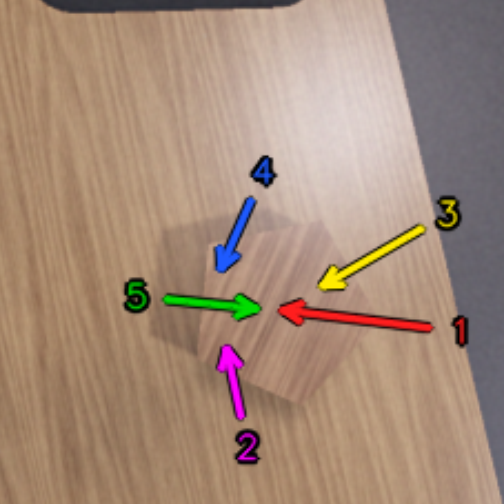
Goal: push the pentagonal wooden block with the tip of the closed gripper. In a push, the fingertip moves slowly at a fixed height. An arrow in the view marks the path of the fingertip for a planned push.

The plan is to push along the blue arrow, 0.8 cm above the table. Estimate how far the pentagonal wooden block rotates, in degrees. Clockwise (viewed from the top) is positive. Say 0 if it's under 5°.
-26
